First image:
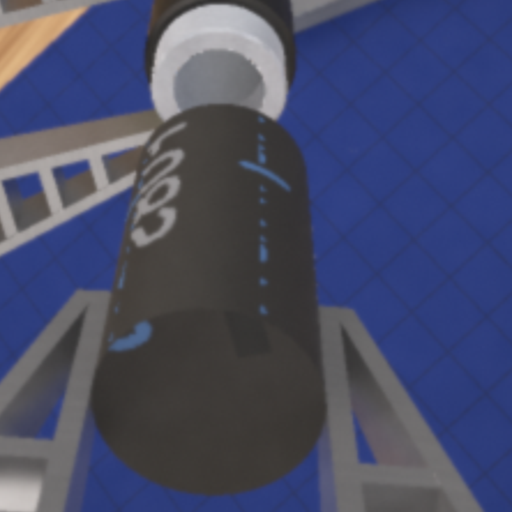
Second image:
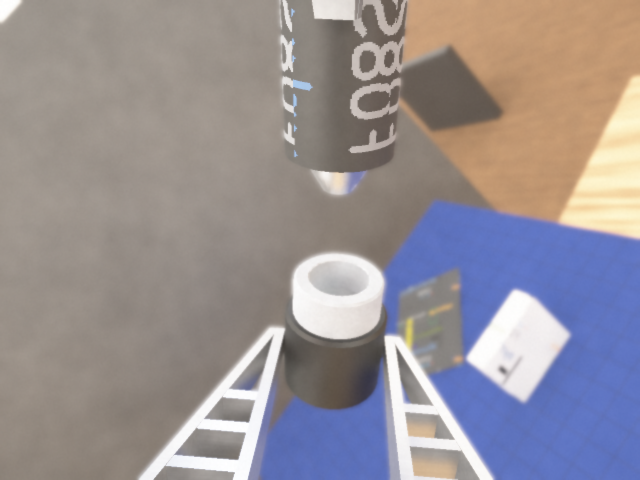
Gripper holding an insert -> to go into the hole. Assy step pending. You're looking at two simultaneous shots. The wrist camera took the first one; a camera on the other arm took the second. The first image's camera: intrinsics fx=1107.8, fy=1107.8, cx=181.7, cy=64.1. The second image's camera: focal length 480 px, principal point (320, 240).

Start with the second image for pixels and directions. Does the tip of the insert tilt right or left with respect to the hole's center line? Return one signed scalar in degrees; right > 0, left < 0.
2.4
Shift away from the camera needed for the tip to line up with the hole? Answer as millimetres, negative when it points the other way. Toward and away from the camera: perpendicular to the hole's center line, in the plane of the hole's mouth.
-1
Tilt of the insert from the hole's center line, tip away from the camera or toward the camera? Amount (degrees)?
away, 0.3 degrees
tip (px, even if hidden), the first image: (223, 150)
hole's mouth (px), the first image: (218, 90)
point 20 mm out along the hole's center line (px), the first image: (215, 180)
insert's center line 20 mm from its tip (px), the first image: (216, 258)
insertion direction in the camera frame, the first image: [0.05, -0.44, 0.90]
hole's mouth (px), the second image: (339, 276)
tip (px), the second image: (338, 188)
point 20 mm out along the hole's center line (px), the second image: (348, 171)
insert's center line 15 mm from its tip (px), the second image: (340, 93)
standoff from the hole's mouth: 17 mm
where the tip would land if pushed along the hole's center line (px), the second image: (331, 272)
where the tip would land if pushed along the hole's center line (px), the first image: (225, 79)
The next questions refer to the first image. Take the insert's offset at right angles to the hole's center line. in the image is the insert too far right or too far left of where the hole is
too far right
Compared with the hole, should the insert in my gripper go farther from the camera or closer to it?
It should go farther from the camera.
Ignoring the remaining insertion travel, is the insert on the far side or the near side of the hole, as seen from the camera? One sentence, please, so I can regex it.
It is on the near side.
